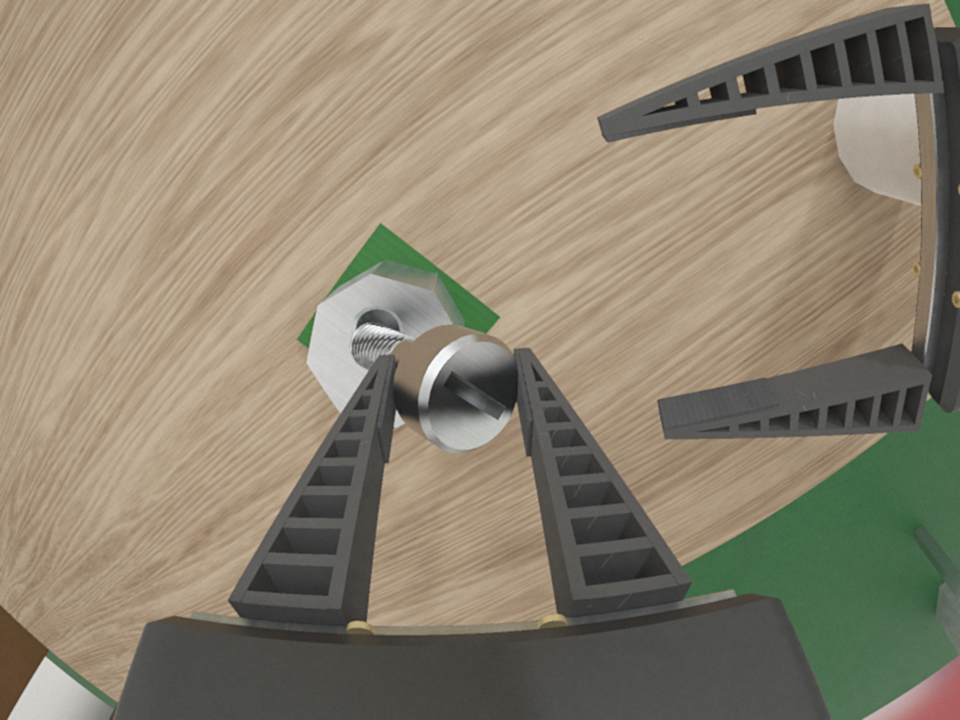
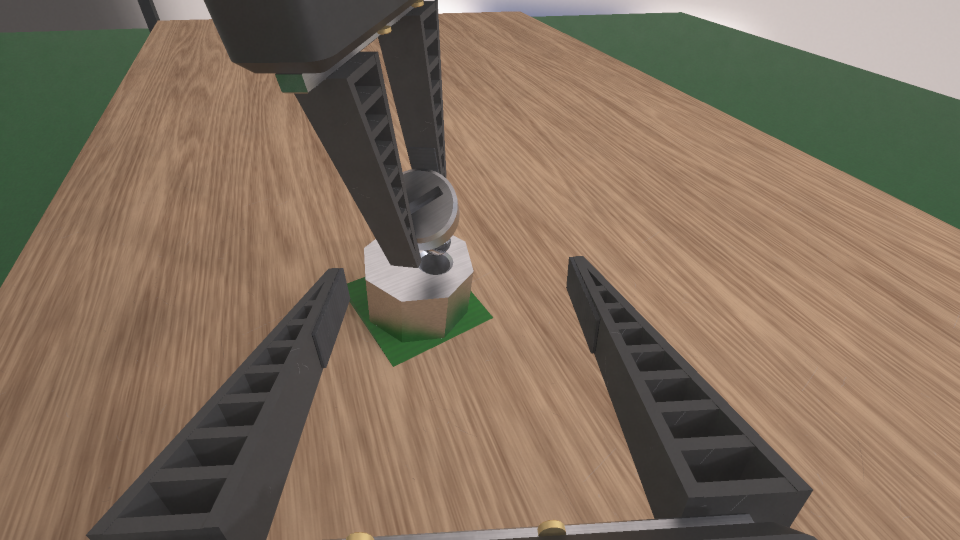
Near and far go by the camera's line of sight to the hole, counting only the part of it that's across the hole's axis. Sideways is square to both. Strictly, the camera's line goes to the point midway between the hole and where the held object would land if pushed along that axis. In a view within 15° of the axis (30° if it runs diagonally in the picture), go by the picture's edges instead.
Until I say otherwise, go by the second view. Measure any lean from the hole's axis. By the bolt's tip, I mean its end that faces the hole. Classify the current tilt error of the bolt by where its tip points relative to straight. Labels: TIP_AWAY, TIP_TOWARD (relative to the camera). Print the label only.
TIP_AWAY
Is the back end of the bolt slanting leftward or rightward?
It slants leftward.
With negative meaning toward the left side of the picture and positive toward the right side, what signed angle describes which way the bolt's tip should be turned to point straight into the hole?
-7.4°
